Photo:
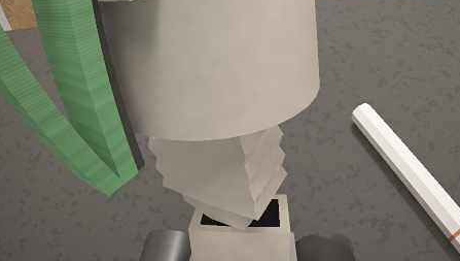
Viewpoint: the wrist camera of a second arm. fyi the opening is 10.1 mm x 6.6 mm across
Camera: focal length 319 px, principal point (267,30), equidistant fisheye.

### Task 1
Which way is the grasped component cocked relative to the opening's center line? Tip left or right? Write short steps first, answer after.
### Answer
Tip at (232,216)
20 mm back along its center line: (200,79)
If it were straight, that would be at (227,65)
The difference has a component of 25.1 px left
At about 9.62 px/mm, that's 25.1 / 9.62 = 2.6 mm
Its tail end leans asin(2.6 / 20) = 7° that way, so its tip points right
So: Right
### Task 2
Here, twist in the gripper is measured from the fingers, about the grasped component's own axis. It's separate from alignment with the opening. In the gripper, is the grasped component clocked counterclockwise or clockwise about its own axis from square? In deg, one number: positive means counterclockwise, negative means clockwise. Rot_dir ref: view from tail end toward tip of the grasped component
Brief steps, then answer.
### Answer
Across its tip, its midline runs from (217,210) to (249,221)
Square in the fingers, that would run from (217,210) to (249,221)
So it's rolled about 0°
So: 0
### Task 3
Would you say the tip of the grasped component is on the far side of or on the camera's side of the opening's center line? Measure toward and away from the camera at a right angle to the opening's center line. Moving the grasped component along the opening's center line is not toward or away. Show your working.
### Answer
Tip at (232,216), opening at (241,212)
Gap along the axis ≈ 0.5 mm
Pushed straight in, it lands at (233,219)
Its miss has a component of 7.3 px towards the camera
Scale that way ≈ 4.35 px/mm
Offset = 7.3 / 4.35 = 1.7 mm
So: Camera's side
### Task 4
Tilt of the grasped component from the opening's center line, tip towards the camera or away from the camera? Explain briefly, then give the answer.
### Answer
If it were straight, the grasped component would be seen about 53° from end-on
It's seen about 41° from end-on
Its tail end leans 53 - 41 = 12° towards the camera, so its tip points away from the camera
So: Away
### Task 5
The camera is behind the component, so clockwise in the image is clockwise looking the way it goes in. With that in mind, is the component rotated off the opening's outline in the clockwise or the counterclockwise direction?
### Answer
It's rotated off in the clockwise direction.
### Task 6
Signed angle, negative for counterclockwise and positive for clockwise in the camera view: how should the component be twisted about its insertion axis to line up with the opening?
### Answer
-26°
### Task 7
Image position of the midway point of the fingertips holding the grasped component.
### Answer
(202,98)
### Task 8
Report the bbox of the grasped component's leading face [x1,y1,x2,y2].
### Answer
[210, 203, 255, 230]
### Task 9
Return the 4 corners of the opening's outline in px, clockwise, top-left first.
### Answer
(207,197), (278,199), (280,226), (199,224)
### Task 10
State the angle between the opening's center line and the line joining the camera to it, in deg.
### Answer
54°
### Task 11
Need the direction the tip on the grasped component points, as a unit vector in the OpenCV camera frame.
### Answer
[0.11, 0.95, 0.29]
